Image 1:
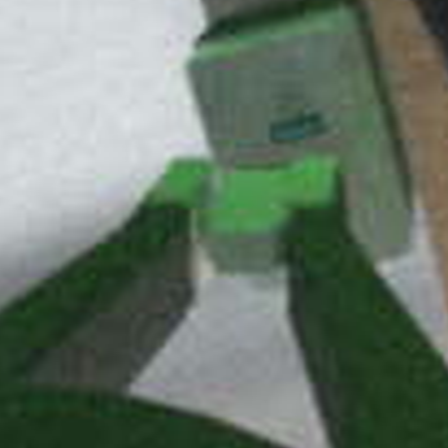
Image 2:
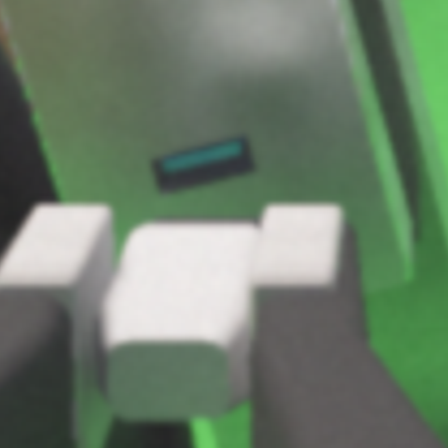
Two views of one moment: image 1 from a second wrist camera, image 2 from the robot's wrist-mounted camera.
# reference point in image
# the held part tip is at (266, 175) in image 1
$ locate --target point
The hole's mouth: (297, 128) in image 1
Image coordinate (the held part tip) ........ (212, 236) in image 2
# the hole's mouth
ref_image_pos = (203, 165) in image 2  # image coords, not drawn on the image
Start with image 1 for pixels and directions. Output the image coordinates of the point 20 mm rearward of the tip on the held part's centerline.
(255, 210)

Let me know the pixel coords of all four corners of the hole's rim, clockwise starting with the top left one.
(267, 125), (321, 111), (326, 131), (273, 145)

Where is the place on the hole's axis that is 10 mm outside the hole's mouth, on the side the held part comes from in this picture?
(294, 140)

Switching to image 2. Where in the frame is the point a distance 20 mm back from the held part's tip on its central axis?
(192, 300)

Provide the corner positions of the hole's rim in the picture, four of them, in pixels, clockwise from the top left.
(148, 159), (246, 134), (257, 172), (160, 196)

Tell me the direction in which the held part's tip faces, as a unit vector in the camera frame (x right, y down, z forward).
[0.00, -0.28, 0.96]

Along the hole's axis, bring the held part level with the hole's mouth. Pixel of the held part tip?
(236, 157)

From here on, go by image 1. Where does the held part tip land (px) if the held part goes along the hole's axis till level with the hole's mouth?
(279, 132)

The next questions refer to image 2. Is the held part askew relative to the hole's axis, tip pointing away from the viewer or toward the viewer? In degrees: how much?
0°

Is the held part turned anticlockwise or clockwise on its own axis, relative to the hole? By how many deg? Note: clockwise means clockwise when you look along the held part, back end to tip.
Clockwise, 15°

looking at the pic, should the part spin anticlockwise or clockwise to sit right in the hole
anticlockwise

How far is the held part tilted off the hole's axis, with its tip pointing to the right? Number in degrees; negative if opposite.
0

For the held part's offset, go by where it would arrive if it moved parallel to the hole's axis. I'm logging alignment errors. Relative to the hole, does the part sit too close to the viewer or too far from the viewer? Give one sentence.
It sits too close to the viewer.

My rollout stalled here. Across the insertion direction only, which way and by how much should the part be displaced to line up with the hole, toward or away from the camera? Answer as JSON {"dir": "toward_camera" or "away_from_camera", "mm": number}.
{"dir": "away_from_camera", "mm": 2}
